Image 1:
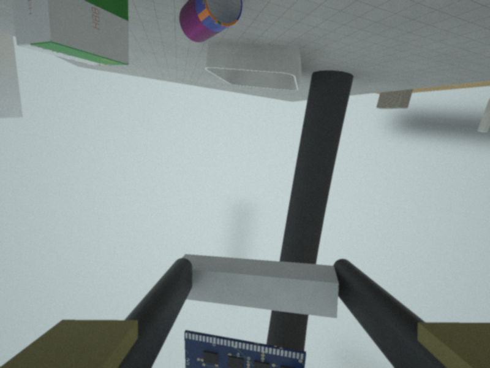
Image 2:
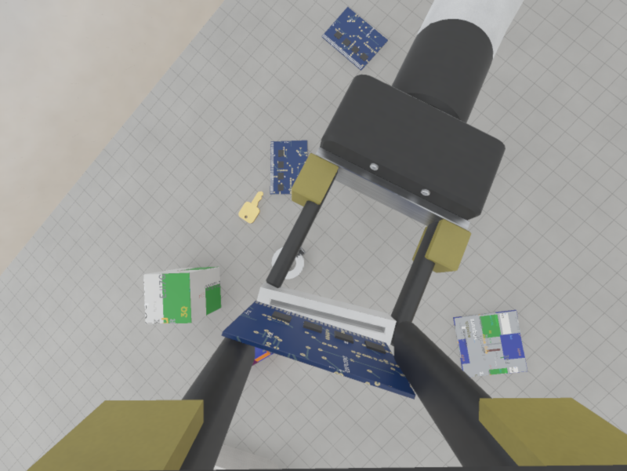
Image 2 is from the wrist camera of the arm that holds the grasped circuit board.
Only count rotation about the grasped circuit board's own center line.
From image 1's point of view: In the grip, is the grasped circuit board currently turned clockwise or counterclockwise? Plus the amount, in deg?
17 degrees counterclockwise
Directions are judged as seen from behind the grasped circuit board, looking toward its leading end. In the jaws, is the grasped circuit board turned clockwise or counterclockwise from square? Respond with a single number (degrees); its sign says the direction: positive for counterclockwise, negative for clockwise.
-17
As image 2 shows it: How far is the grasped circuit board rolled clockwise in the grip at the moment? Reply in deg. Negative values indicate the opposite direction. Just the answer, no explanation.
17
